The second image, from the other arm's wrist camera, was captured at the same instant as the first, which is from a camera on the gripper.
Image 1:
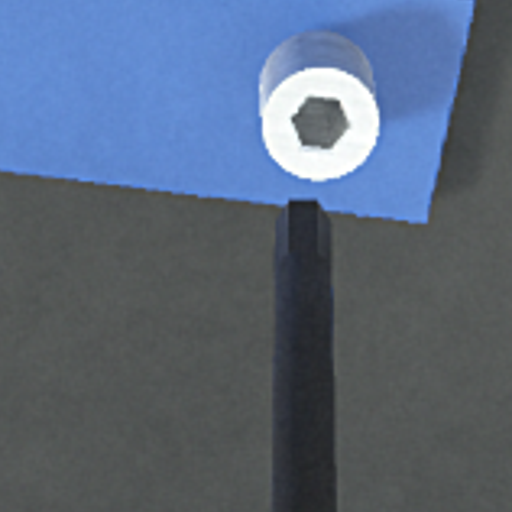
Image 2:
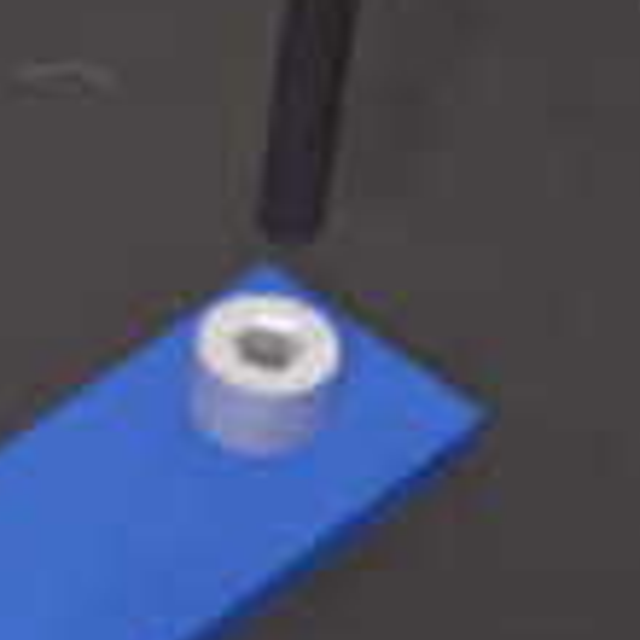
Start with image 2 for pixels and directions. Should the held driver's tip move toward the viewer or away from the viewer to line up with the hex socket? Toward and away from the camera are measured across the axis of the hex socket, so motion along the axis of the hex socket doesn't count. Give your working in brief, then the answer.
Image 2: leading end at (289, 227), hex socket at (268, 343)
Image 1: leading end at (303, 220), hex socket at (320, 124)
Let g be the gap along the axis, d the offset away from image 2's camera, and s the offset to the right in image 2
s ≈ -0.2 mm
In image 2 it looks 9.8 mm out along the axis: 0.71 g + 0.7 d = 9.8
In image 1 it looks -2.6 mm across the axis (right is positive): 0.95 d + 0.32 s = -2.6
Solving: g = 16.4 mm, d = -2.7 mm
So: Away
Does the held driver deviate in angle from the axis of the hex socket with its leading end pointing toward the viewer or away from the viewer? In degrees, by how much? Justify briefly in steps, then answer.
If it were straight, the held driver would be seen about 47° from end-on
It's seen about 46° from end-on
Its back end leans 47 - 46 = 1° toward the viewer, so its leading end points away from the viewer
So: Away, 1°
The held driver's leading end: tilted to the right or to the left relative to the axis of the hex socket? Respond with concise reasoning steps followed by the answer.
Leading end at (289, 227)
20 mm back along its center line: (315, 47)
If it were straight, that would be at (326, 42)
The difference has a component of 9.3 px to the left
At about 12.89 px/mm, that's 9.3 / 12.89 = 0.7 mm
Its back end leans asin(0.7 / 20) = 2° that way, so its leading end points to the right
So: Right
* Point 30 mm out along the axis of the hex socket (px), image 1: (337, 291)
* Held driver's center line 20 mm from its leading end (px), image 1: (303, 336)
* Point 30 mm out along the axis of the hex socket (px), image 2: (321, 81)
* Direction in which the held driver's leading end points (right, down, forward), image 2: [0.02, 0.66, 0.75]
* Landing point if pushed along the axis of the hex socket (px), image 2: (261, 364)
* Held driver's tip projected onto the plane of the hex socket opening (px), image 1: (295, 133)
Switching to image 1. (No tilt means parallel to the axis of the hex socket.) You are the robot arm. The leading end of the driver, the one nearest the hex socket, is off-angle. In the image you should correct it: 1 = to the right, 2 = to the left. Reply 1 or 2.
2
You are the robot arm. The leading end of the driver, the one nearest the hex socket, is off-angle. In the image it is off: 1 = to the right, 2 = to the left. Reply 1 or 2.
1
